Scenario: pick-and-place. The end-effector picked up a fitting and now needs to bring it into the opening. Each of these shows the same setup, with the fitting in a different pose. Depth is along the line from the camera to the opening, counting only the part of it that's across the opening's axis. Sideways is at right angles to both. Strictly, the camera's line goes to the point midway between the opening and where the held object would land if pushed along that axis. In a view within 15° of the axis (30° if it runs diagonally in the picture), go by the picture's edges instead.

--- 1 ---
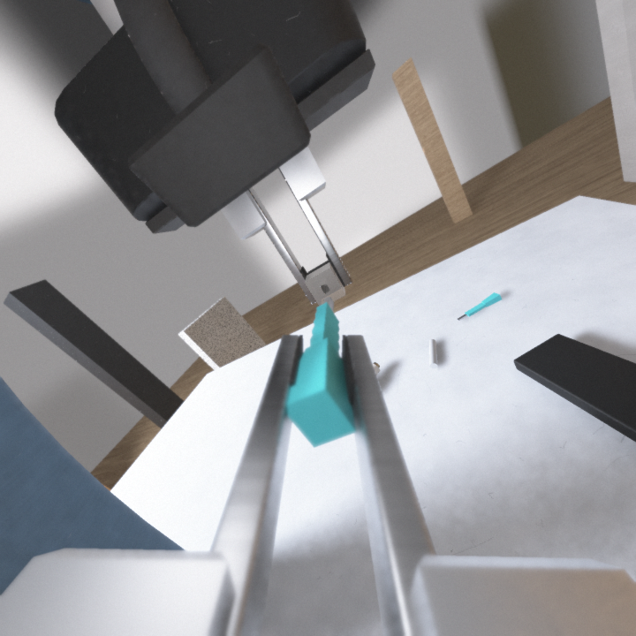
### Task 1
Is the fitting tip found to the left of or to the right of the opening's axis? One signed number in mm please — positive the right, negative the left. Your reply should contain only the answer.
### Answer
+1.8

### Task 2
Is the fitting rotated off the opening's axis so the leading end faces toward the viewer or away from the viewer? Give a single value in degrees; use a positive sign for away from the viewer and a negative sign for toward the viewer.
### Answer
-1
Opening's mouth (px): (325,288)
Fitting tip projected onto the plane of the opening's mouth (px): (329,282)
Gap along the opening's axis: 27.0 mm

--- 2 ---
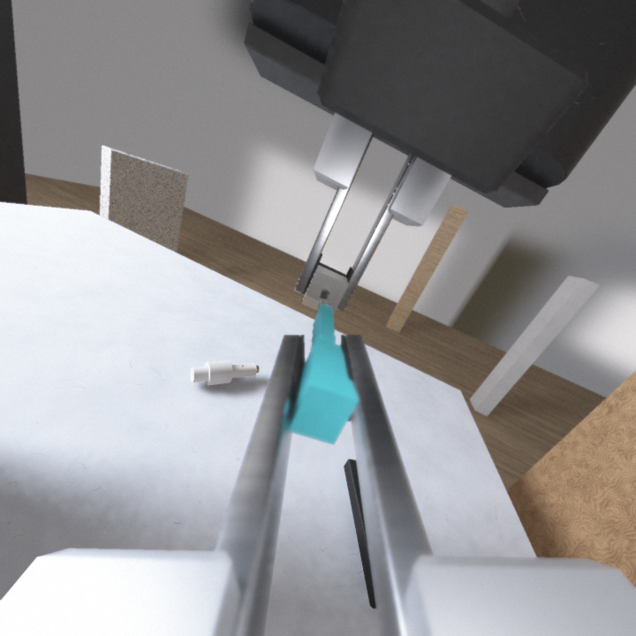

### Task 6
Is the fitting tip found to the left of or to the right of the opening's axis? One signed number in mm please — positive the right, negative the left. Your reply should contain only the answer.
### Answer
-0.6

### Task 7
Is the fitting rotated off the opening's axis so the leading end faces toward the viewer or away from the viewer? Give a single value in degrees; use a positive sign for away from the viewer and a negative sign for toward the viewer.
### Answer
-2
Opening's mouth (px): (324,294)
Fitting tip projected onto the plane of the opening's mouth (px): (323,297)
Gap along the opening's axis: 8.6 mm

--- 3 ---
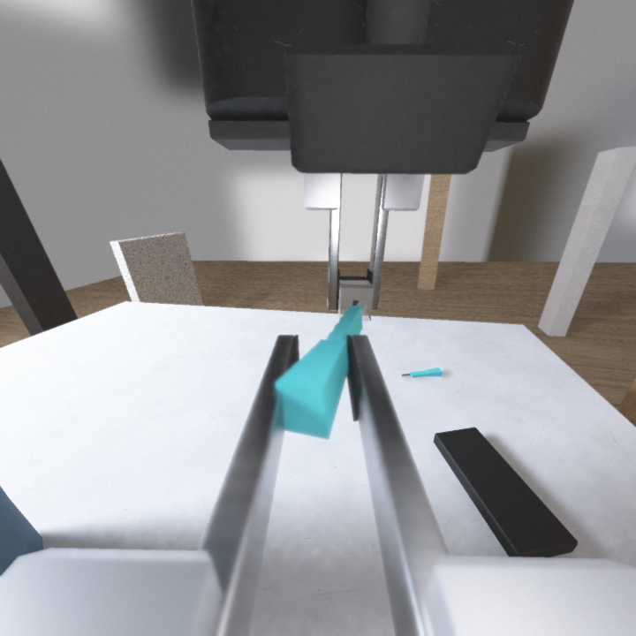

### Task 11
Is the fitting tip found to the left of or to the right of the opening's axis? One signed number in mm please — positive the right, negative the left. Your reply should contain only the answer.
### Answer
+2.7
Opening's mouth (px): (356,305)
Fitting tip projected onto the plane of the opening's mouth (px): (357,291)
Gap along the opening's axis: 17.3 mm

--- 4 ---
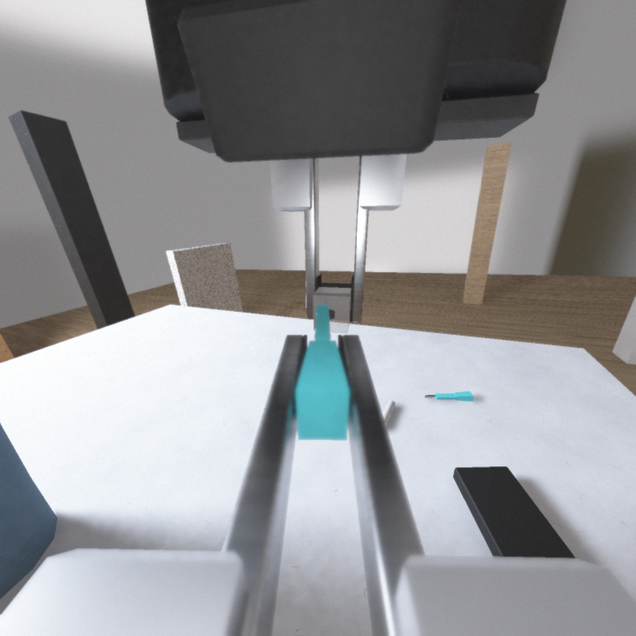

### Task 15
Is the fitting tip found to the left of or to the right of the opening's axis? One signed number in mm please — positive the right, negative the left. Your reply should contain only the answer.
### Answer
-4.8
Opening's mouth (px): (330,314)
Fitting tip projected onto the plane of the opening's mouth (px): (323,301)
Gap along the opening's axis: 2.9 mm

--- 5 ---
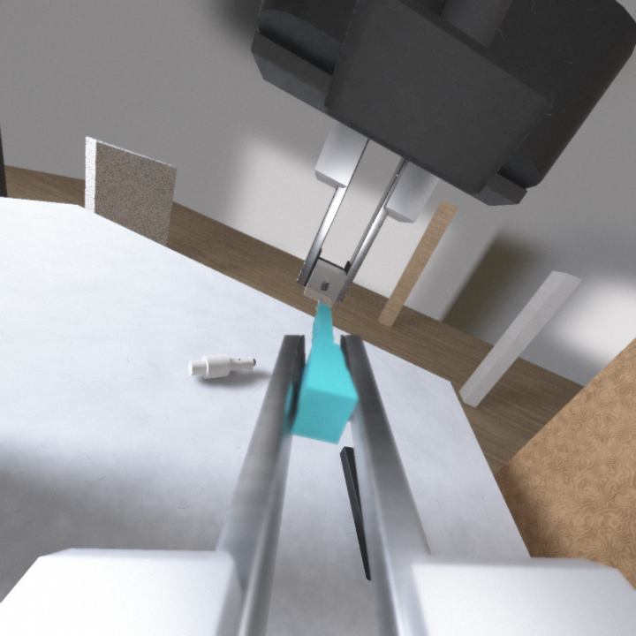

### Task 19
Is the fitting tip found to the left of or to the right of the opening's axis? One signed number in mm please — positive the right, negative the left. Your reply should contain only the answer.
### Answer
-1.7

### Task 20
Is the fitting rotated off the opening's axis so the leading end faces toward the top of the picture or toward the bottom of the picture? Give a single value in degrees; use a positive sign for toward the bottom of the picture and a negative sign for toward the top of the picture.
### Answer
-1
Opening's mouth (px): (325,286)
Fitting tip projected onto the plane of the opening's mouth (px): (321,290)

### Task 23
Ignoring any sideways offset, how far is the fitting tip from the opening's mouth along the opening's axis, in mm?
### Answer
Can't tell exactly when looking along the axis: roughly 11 to 23 mm. A side view would settle it.

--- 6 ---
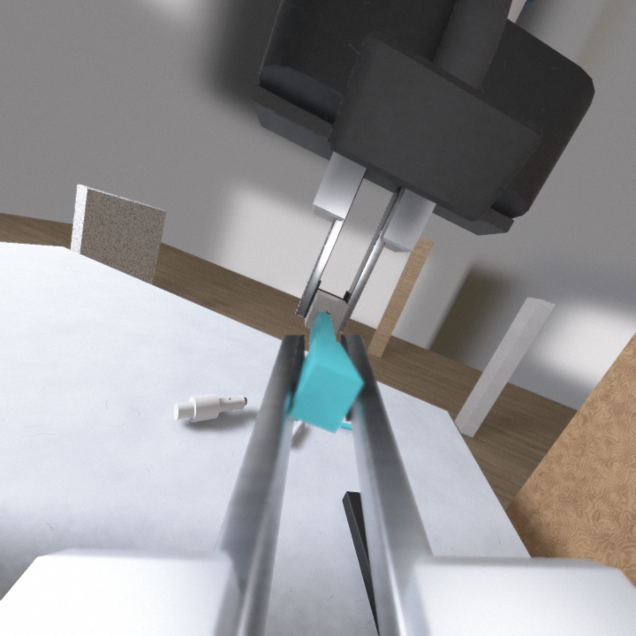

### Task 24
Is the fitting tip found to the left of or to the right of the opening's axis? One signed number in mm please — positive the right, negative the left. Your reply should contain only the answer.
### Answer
-3.7

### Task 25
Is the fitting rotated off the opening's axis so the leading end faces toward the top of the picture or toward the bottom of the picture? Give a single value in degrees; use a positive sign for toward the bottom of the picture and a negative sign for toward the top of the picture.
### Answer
-1
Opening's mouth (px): (326,316)
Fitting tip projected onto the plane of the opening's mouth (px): (318,308)

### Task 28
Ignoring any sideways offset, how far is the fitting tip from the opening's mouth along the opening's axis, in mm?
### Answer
Can't tell exactly when looking along the axis: roughly 3 to 15 mm. A side view would settle it.

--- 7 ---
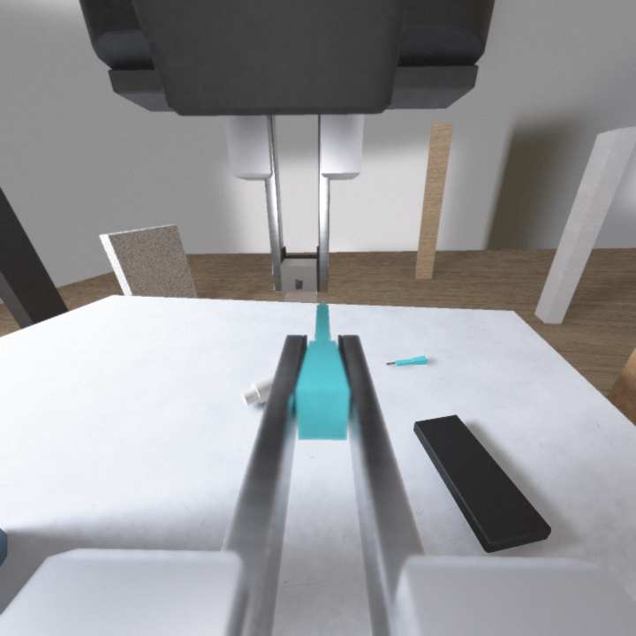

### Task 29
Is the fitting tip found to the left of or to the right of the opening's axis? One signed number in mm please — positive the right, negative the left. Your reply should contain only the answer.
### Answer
+10.3

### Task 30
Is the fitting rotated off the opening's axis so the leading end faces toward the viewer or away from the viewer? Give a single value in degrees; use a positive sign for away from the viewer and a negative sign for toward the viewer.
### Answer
+2
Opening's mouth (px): (298,284)
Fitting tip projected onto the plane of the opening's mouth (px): (322,296)
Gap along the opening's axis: 8.8 mm

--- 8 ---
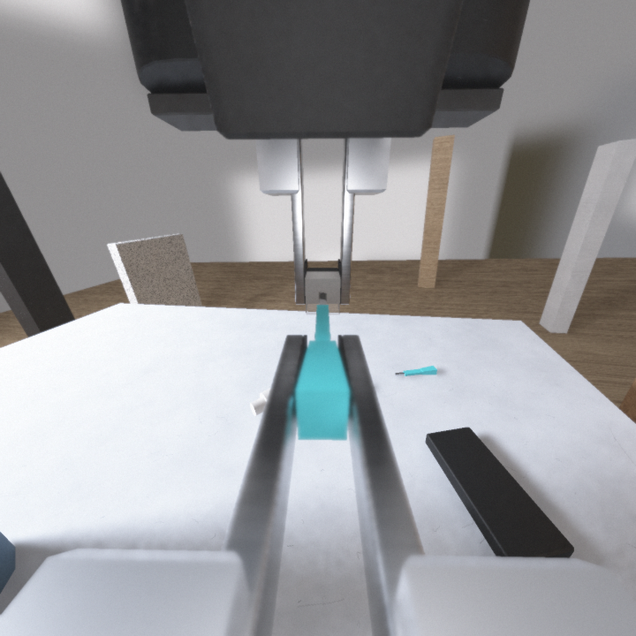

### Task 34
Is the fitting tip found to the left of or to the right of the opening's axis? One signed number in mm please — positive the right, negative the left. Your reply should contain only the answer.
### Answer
0.0

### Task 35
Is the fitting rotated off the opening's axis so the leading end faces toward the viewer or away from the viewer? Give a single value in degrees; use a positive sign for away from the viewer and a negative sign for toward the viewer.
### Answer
0
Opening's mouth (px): (322,297)
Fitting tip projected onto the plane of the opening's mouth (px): (322,297)
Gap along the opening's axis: 7.8 mm
